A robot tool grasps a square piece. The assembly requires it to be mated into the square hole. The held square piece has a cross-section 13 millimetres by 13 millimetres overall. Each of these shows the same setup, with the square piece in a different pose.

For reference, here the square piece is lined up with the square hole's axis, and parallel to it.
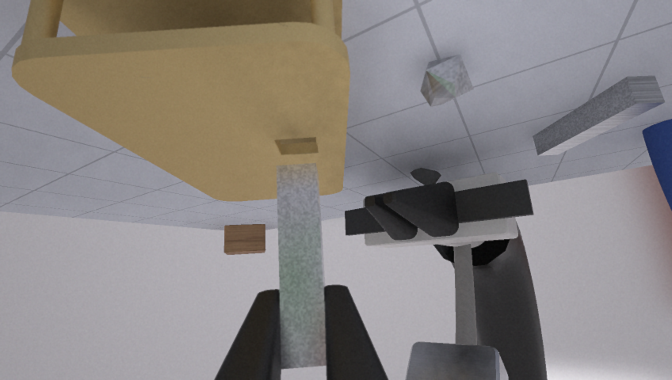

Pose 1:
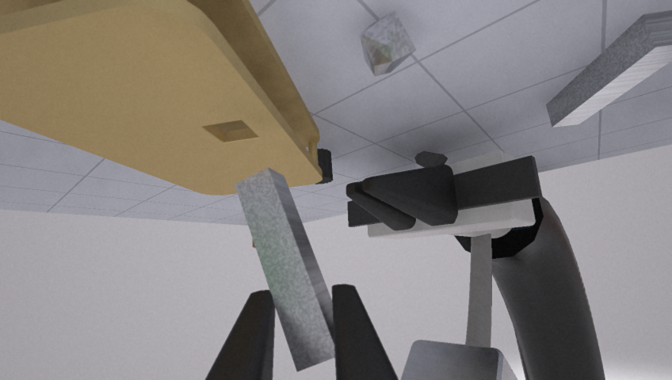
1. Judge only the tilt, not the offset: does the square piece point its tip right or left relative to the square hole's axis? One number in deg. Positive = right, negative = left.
-17
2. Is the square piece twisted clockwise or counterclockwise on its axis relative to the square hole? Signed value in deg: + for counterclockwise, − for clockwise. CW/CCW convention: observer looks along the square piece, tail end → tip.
5
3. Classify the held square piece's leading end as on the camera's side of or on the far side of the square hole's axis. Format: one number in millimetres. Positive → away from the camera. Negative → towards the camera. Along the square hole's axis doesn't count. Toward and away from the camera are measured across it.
4.4
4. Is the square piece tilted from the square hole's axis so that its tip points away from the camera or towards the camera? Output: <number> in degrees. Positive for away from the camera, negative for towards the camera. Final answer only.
7
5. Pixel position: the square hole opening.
(231, 132)
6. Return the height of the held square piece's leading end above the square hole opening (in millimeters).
15.4

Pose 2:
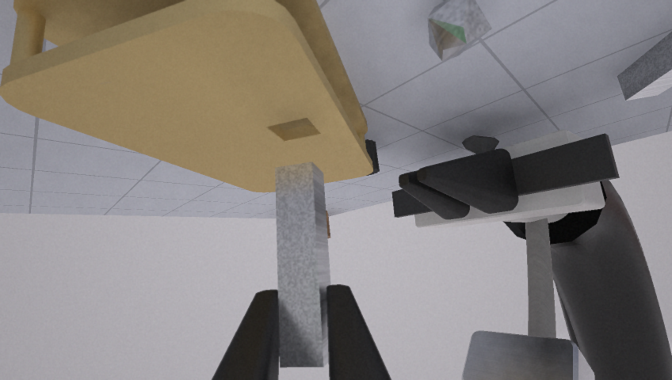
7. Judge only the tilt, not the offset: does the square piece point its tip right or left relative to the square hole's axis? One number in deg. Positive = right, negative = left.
2
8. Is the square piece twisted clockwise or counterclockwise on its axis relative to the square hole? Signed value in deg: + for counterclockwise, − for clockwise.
-1
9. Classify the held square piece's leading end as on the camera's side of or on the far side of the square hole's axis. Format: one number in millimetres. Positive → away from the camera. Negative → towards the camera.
6.4
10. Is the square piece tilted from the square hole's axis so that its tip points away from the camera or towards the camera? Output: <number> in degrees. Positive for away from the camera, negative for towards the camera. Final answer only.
2
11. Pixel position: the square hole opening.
(294, 130)
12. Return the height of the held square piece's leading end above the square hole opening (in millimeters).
12.1

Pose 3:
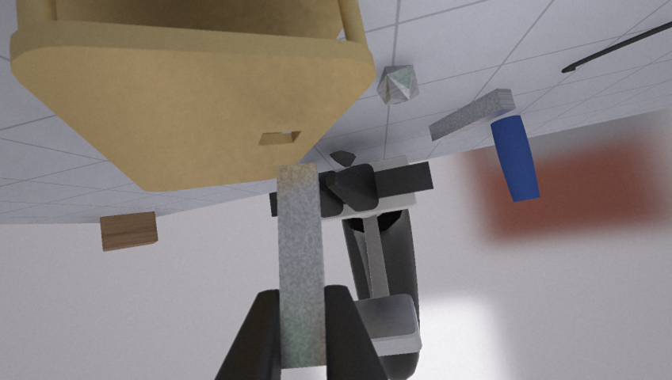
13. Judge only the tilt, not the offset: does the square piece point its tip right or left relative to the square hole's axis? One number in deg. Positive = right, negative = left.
7
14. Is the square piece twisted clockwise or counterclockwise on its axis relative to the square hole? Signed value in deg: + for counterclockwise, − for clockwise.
21
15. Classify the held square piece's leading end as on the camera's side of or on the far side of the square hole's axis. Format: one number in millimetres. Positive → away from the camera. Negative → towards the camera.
-4.9
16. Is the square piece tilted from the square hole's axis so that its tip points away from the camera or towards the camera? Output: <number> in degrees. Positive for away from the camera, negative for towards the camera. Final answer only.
7
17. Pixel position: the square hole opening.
(279, 138)
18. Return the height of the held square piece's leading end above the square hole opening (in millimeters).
14.0

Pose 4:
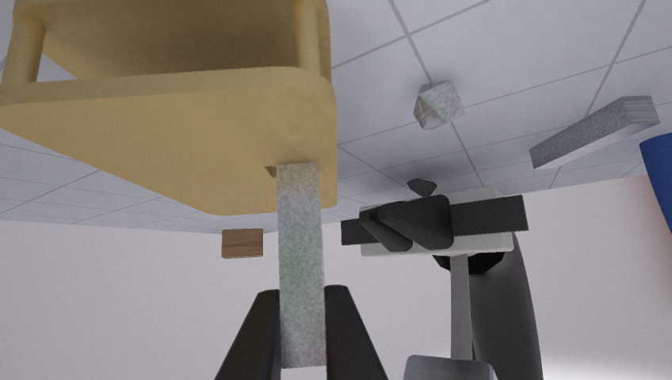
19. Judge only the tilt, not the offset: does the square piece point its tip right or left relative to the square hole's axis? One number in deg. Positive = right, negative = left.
0
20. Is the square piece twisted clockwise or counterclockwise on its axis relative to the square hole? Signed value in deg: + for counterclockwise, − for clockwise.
0
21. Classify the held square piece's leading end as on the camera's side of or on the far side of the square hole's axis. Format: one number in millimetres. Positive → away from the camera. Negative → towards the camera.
-2.6
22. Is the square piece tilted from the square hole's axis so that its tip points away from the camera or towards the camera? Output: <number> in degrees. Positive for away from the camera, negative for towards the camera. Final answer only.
-1
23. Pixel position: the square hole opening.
(288, 171)
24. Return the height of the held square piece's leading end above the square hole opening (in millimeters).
0.3

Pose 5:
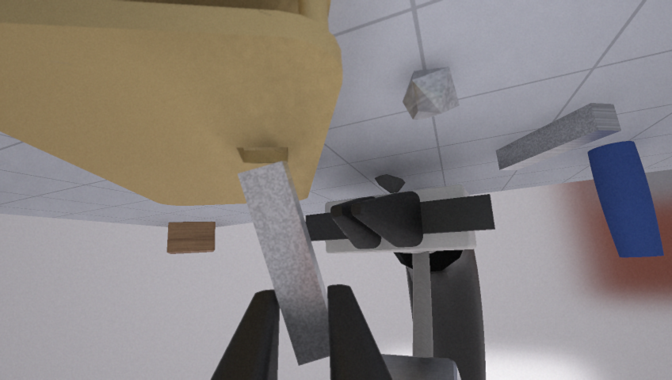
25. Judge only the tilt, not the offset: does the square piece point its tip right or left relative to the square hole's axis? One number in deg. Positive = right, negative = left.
-16
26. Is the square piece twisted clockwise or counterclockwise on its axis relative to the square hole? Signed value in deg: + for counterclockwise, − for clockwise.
9
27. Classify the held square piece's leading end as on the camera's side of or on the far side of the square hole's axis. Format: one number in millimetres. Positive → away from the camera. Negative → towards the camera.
0.2
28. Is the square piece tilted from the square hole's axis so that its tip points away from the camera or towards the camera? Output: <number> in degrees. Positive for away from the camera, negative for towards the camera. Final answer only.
-15
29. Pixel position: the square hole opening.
(264, 155)
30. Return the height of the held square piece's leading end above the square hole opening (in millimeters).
3.5

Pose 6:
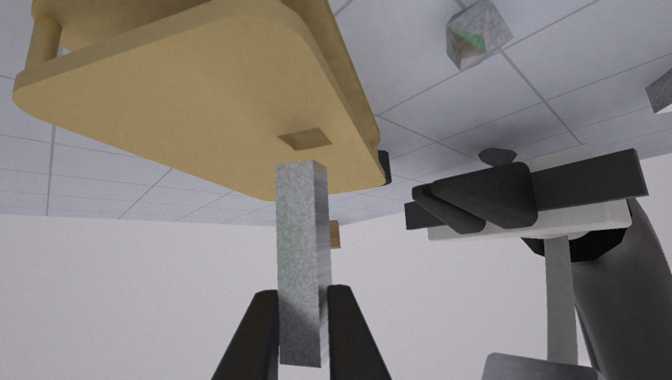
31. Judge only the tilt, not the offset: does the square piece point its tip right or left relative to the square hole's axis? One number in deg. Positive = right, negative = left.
1
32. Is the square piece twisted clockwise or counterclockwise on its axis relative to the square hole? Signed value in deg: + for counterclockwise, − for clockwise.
1
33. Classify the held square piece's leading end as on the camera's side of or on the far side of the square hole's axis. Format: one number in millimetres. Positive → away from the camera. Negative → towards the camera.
3.0
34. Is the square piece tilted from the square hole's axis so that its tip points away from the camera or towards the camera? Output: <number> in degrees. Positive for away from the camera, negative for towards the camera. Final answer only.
-8
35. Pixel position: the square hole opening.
(305, 140)
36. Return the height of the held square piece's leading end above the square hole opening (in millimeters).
7.6

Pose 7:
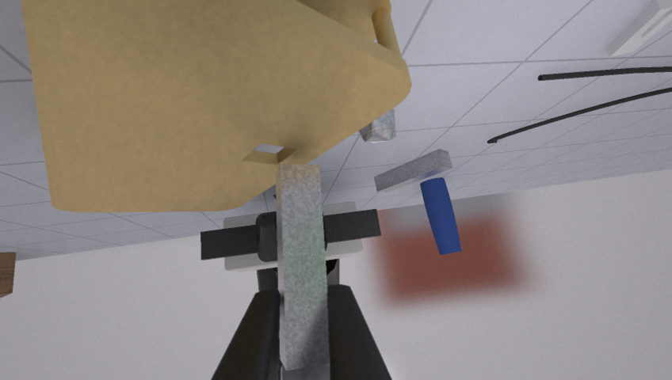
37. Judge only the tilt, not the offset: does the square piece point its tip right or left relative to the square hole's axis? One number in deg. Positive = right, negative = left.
6
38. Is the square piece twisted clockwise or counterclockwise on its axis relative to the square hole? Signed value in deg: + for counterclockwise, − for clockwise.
22
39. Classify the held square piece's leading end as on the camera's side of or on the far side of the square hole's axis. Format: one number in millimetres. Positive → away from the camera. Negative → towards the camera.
5.1
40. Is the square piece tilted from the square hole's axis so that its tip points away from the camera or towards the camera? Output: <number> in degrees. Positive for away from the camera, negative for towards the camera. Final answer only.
-1
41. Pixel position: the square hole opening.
(270, 155)
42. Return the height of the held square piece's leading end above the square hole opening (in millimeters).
4.7
